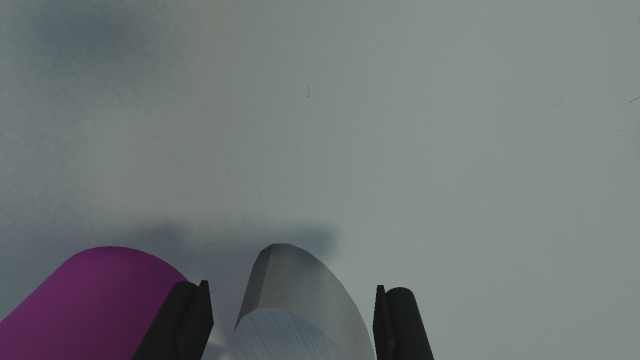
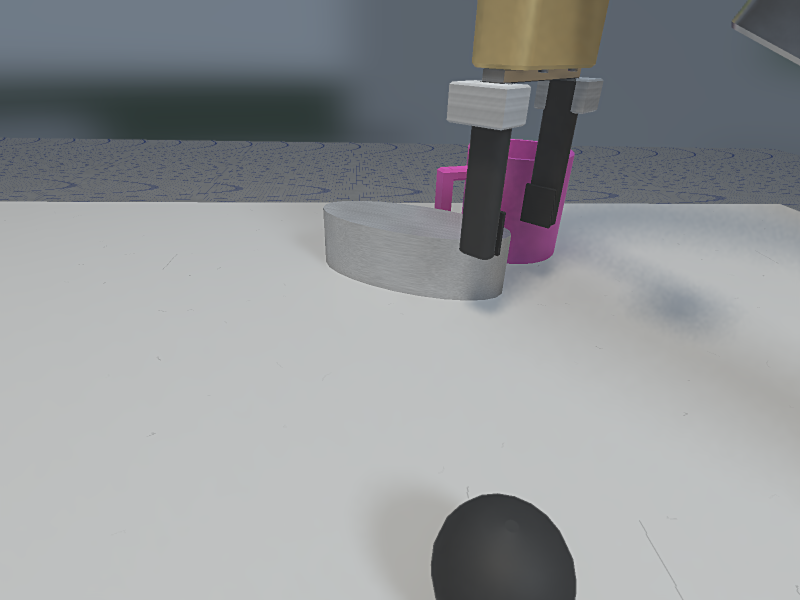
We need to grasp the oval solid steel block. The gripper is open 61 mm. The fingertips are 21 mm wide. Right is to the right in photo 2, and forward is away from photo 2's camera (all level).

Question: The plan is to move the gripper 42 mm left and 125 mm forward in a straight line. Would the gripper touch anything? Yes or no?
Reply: Yes
